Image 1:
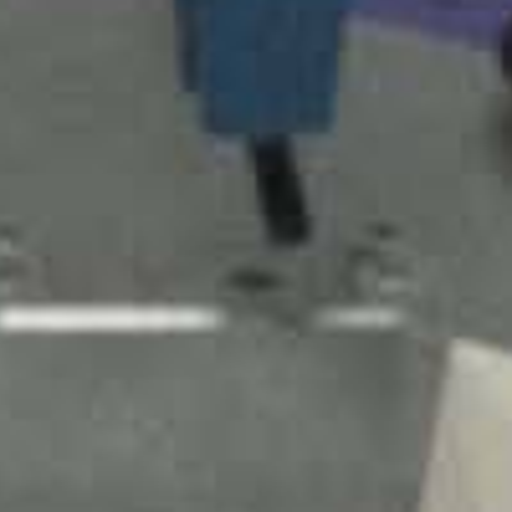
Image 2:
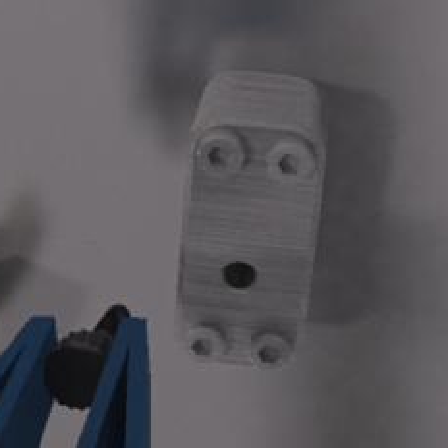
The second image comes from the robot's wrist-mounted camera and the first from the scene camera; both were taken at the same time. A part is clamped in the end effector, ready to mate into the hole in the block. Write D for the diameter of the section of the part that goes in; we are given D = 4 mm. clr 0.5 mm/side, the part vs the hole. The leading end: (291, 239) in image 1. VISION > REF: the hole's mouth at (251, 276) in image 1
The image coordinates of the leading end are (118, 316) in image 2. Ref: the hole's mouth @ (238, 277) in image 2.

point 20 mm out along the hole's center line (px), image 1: (258, 63)
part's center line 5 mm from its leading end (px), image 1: (279, 187)
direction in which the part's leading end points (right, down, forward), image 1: [0.18, 0.94, 0.30]
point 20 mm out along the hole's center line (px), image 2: (224, 362)
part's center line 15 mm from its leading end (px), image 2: (89, 359)
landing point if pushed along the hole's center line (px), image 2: (130, 278)
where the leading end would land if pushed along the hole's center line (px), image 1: (288, 342)
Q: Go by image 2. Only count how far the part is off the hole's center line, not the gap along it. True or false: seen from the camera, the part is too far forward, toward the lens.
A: False
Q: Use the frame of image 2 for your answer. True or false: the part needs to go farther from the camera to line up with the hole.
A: False
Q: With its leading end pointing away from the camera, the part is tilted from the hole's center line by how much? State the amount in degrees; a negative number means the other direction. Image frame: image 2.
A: 13
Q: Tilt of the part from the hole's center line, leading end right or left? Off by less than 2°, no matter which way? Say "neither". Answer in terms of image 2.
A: right
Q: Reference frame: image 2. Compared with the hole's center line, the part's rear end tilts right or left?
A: left
